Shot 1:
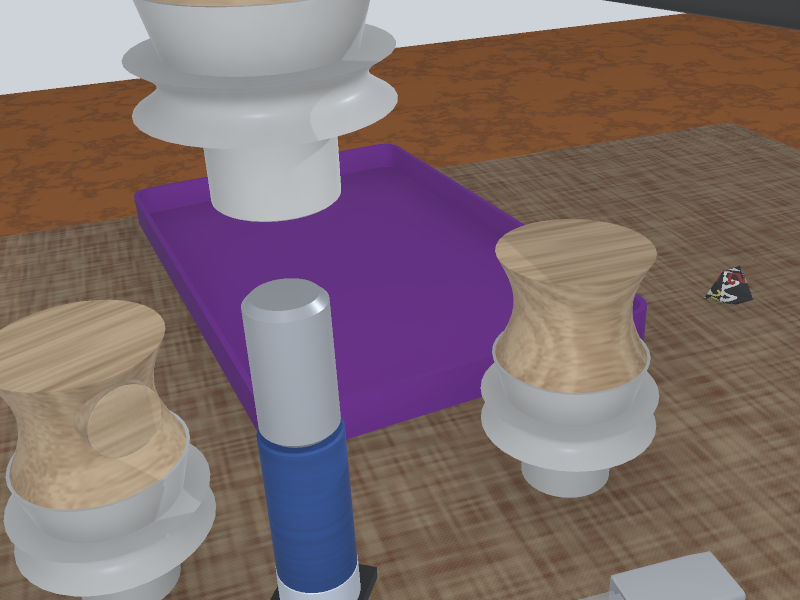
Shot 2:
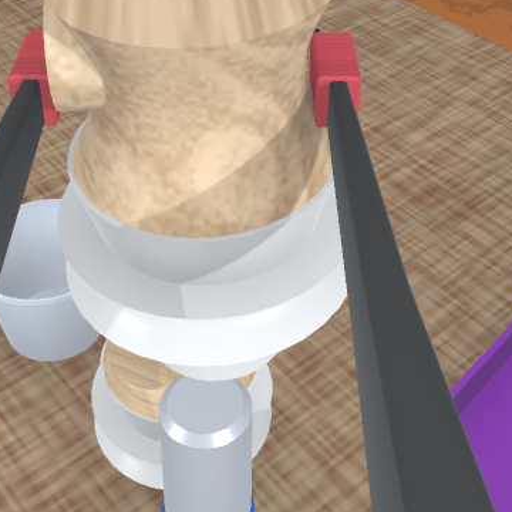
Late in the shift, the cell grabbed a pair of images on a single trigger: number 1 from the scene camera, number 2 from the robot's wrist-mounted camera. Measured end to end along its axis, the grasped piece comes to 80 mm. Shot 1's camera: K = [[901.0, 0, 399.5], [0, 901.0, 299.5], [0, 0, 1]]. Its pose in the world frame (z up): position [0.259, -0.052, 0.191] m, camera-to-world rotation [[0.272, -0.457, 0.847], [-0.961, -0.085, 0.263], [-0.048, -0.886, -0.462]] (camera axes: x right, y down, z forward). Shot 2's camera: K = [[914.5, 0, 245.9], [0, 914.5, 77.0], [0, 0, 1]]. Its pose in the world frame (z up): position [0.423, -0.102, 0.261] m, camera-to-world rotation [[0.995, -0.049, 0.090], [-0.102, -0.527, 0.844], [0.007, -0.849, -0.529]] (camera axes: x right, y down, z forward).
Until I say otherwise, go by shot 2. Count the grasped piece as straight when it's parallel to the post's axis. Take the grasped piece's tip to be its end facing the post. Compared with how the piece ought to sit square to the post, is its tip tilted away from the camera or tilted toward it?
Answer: Away from the camera

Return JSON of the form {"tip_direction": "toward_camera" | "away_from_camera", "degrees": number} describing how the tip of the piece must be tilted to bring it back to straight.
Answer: {"tip_direction": "toward_camera", "degrees": 1.8}

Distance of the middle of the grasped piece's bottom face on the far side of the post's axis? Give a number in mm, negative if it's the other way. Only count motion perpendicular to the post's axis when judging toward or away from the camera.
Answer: 0.5

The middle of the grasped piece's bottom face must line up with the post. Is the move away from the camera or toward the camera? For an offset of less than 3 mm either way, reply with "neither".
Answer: neither

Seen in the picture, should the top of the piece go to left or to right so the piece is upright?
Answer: right

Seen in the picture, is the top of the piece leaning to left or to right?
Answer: left
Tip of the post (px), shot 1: (284, 294)
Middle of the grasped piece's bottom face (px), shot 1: (276, 194)
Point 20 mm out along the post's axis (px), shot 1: (274, 213)
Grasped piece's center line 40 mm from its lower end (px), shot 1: (256, 10)
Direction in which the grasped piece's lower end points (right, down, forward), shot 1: [0.03, 0.86, 0.50]
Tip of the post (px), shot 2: (205, 401)
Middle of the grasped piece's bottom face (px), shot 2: (217, 323)
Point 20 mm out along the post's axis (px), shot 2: (203, 336)
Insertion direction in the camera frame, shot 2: [-0.01, 0.85, 0.53]
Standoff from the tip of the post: 23.3 mm
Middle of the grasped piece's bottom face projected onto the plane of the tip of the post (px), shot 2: (218, 399)
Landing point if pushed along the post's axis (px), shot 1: (287, 288)

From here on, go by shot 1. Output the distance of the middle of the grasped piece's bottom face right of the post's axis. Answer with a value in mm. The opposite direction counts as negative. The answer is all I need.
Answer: 0.9
